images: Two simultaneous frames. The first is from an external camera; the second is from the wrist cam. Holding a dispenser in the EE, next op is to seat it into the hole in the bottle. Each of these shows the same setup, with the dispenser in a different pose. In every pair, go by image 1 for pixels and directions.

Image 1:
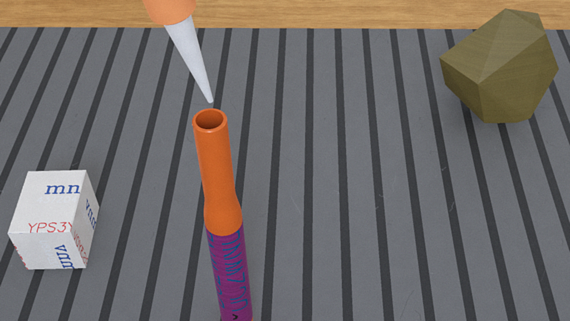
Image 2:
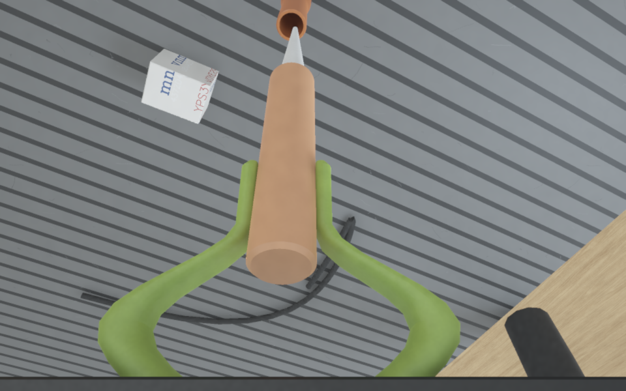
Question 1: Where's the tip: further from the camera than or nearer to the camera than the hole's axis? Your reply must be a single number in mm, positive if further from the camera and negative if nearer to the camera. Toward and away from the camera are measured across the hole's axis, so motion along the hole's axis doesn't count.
-1.7
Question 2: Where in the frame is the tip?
(210, 100)
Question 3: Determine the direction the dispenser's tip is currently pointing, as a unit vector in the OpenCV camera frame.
[0.19, 0.60, 0.77]

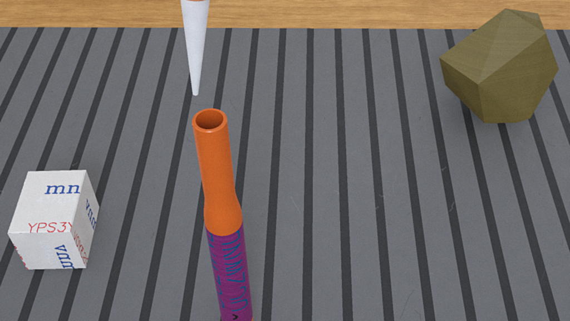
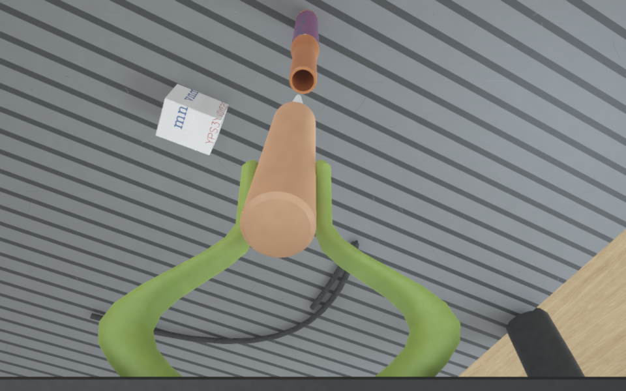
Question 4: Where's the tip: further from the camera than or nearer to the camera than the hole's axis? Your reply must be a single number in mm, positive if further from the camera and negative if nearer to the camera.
0.9
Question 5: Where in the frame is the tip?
(195, 93)
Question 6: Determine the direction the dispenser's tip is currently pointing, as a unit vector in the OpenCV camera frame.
[-0.09, 0.72, 0.69]

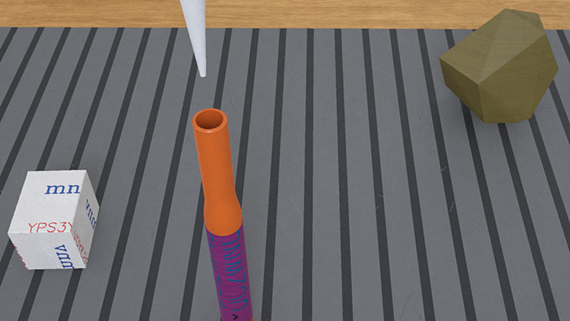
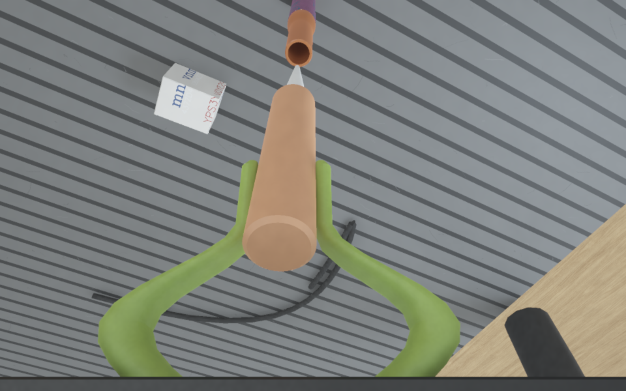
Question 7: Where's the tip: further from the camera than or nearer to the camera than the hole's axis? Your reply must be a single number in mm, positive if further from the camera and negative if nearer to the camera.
0.0
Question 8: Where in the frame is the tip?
(203, 75)
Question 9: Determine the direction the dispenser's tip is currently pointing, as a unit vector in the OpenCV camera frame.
[0.02, 0.68, 0.73]

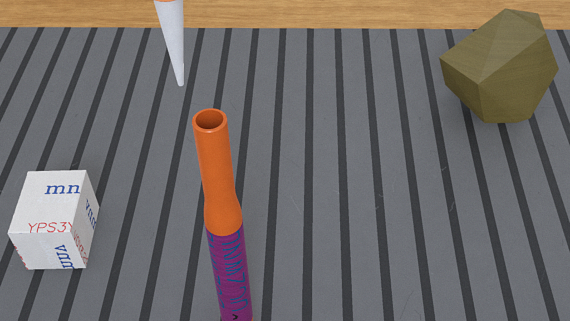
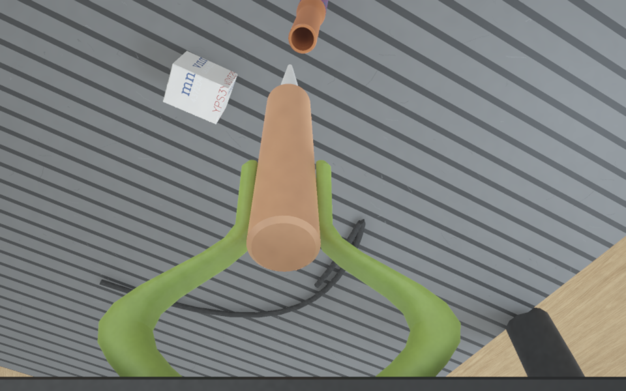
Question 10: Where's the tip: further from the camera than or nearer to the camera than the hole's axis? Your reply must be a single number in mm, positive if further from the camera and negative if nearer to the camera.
2.1
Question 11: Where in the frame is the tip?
(180, 84)
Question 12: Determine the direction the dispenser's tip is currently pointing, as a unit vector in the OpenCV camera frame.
[-0.02, 0.61, 0.79]

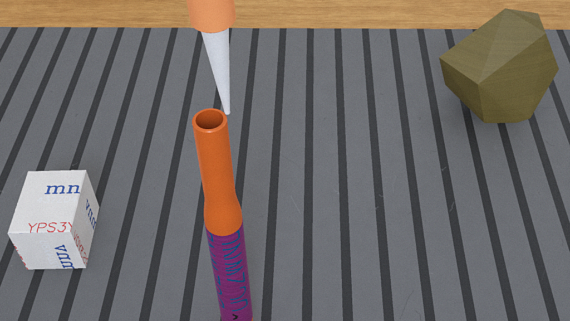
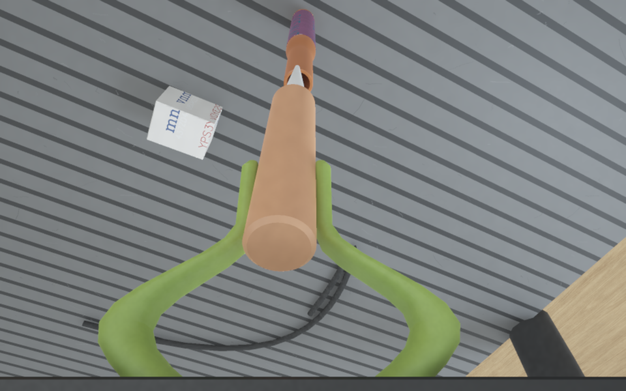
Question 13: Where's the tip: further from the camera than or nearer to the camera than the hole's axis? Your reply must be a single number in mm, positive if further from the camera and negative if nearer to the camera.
2.2
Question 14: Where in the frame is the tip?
(227, 112)
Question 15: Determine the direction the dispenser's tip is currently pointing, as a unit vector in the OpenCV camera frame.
[0.05, 0.67, 0.74]
